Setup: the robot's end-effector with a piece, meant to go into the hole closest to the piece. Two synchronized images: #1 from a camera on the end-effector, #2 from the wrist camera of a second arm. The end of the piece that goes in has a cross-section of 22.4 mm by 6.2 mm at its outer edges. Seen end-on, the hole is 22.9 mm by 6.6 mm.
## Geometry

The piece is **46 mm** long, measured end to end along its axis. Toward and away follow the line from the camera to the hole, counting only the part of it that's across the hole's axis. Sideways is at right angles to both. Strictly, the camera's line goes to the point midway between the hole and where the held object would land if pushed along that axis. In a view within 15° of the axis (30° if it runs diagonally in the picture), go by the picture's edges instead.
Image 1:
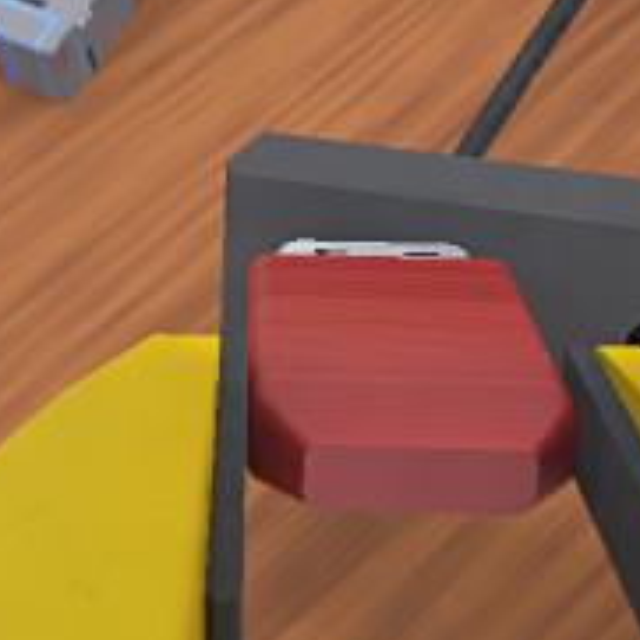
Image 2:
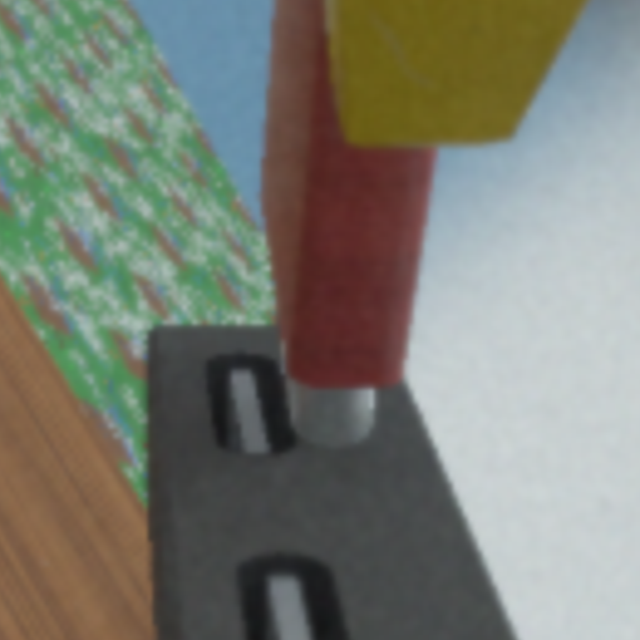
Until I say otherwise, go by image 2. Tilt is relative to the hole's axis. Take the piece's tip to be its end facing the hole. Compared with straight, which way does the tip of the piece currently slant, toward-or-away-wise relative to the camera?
Away from the camera
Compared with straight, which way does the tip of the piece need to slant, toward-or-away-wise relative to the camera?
Toward the camera
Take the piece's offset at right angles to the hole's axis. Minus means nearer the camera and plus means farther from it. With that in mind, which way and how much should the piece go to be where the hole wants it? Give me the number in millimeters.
-0.9 mm
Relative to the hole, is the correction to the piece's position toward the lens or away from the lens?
Toward the lens
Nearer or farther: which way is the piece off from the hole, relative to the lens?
Farther
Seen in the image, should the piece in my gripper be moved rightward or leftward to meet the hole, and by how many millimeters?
Leftward, 5.6 mm
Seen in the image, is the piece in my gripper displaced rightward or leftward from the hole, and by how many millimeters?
Rightward, 5.6 mm
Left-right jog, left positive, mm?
5.6 mm
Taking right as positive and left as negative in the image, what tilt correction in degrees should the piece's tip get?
2.1°
